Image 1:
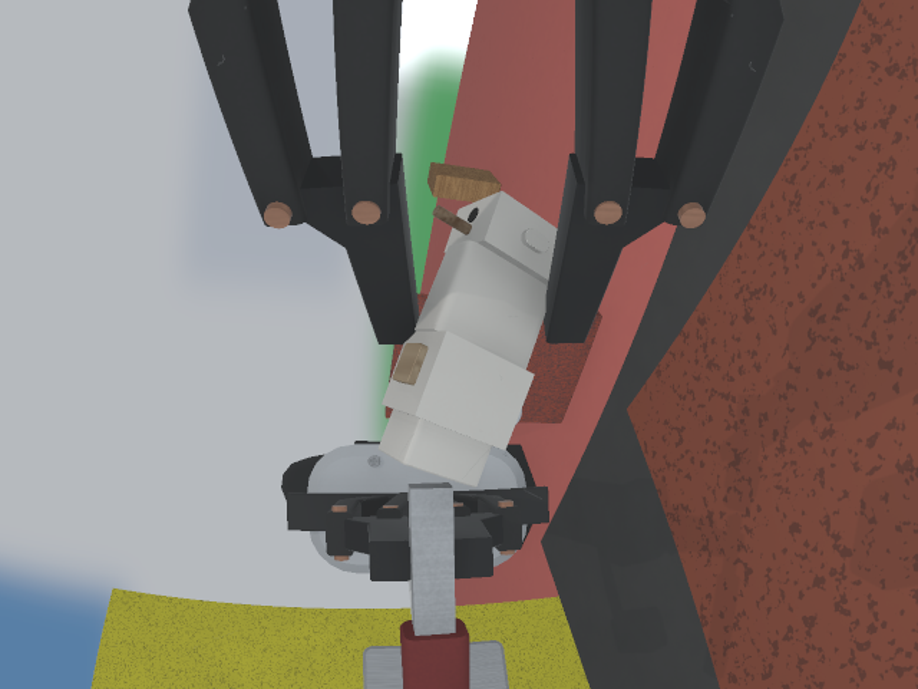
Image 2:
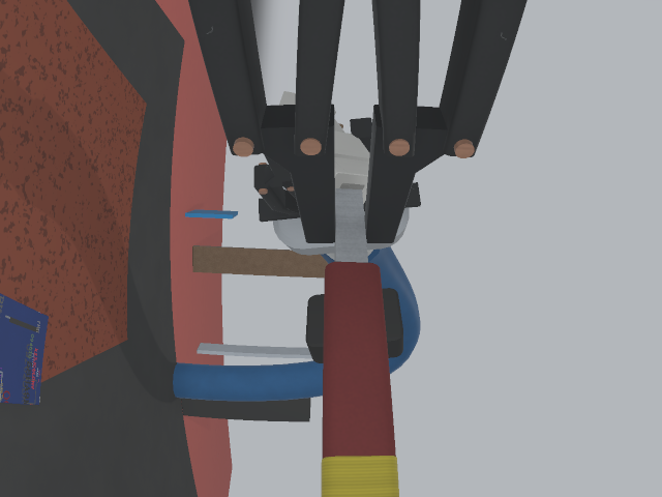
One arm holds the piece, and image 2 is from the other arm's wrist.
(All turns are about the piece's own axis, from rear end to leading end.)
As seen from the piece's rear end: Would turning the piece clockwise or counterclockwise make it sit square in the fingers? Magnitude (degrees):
31.7° clockwise
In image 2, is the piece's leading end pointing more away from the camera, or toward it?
Toward
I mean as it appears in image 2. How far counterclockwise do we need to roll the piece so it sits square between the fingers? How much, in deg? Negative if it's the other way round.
+31.7
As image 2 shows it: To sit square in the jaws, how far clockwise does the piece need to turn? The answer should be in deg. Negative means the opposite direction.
-31.7
